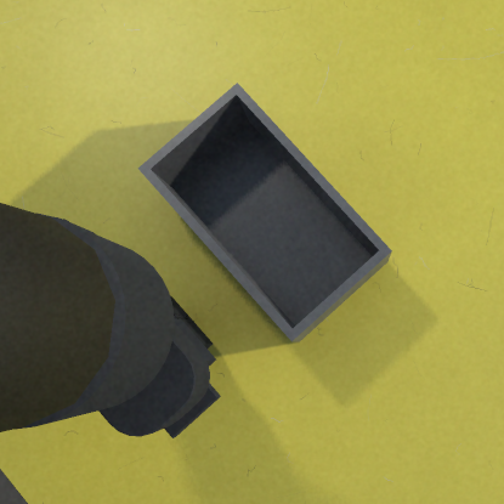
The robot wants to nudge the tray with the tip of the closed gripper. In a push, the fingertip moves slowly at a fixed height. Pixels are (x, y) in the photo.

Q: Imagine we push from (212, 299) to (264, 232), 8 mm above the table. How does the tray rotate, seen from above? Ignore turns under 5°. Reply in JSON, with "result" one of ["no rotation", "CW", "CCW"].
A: {"result": "no rotation"}
